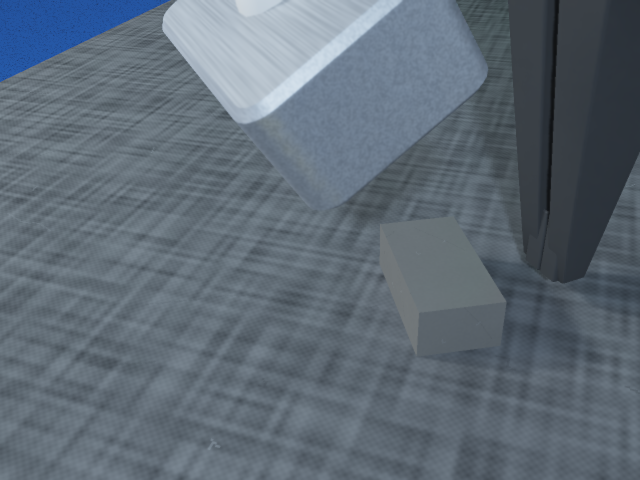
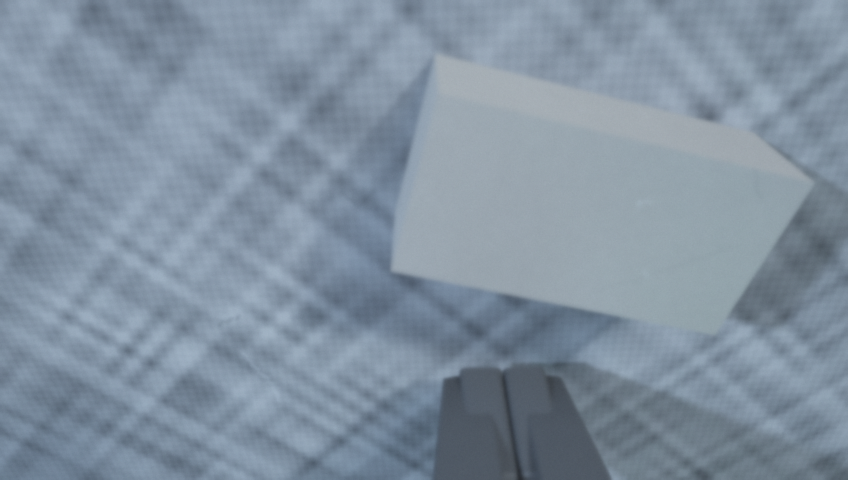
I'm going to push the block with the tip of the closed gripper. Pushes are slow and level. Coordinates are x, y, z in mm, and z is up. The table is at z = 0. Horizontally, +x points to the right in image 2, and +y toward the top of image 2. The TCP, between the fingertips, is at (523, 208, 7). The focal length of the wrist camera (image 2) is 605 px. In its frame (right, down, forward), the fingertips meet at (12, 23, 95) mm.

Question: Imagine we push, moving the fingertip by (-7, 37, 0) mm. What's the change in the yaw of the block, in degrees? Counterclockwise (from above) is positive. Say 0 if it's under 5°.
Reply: -38

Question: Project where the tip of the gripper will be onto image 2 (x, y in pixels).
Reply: (463, 178)

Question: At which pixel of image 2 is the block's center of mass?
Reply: (579, 199)
